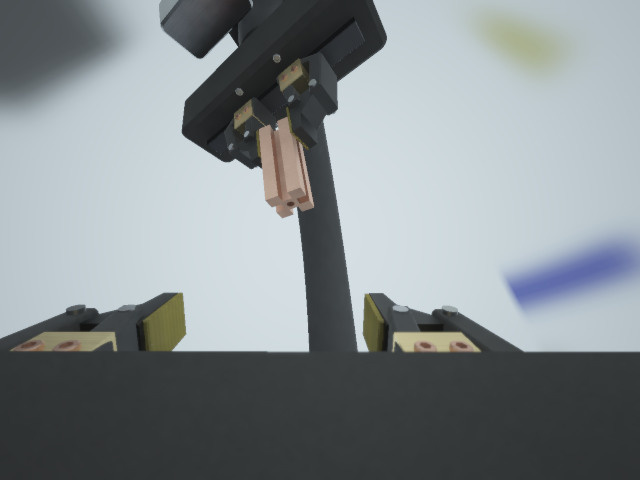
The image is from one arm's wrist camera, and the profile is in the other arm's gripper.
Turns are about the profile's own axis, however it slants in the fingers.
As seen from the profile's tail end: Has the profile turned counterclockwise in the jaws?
yes

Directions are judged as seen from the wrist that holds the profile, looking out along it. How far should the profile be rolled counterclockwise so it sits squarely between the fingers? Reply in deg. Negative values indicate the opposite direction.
-15

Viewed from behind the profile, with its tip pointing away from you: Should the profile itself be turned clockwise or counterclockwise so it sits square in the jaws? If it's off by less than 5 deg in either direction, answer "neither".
clockwise

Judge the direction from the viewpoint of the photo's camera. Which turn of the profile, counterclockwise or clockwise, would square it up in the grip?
counterclockwise
